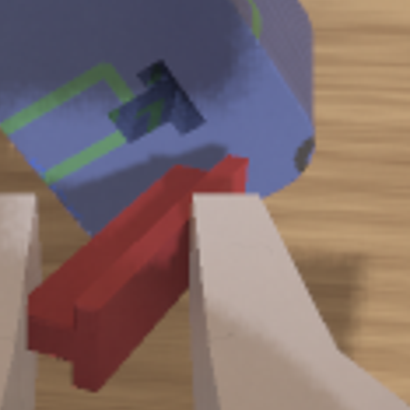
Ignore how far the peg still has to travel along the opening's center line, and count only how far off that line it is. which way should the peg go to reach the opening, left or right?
left
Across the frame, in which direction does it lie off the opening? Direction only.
right
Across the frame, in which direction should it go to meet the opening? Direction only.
left
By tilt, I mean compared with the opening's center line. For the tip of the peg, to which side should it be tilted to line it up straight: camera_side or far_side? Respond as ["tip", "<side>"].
["tip", "camera_side"]
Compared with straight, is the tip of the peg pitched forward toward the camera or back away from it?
The tip is pitched back away from the camera.
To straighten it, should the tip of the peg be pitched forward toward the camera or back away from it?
The tip should be pitched forward toward the camera.
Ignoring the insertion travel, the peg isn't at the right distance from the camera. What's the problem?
It's too far from the camera.
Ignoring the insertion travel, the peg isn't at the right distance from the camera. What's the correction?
Bring it closer to the camera.
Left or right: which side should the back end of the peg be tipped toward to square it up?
Right
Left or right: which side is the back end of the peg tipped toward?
Left
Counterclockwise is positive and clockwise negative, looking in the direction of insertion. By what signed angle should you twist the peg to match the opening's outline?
+35°
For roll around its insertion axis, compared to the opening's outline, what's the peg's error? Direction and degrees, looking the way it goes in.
Clockwise 35°
